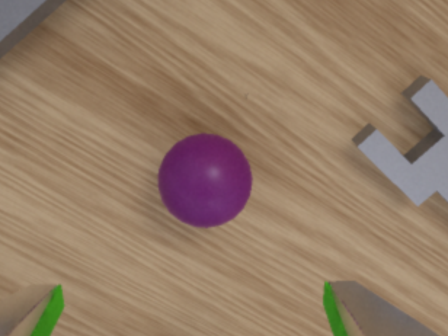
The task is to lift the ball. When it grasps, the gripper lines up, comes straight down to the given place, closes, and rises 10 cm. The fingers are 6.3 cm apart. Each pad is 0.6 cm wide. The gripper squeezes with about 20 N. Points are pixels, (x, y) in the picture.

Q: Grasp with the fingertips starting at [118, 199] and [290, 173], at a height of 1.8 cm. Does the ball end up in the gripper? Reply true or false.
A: true
